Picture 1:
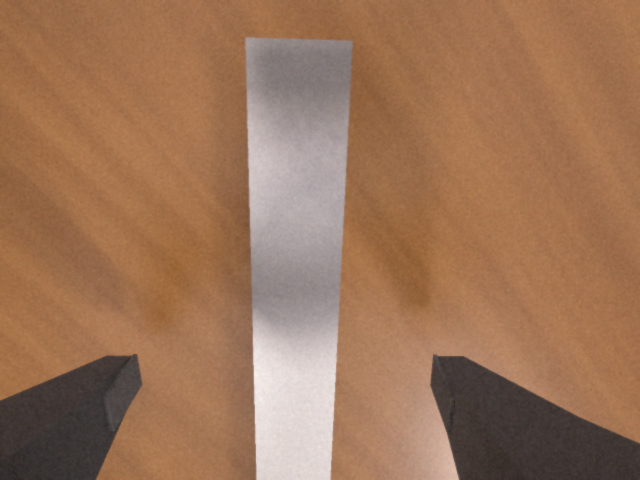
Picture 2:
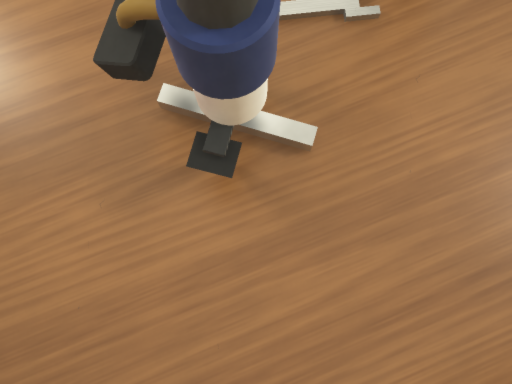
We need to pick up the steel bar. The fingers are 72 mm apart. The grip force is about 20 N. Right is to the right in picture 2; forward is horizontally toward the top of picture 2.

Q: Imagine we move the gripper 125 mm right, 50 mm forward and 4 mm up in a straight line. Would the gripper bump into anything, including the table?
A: Yes.
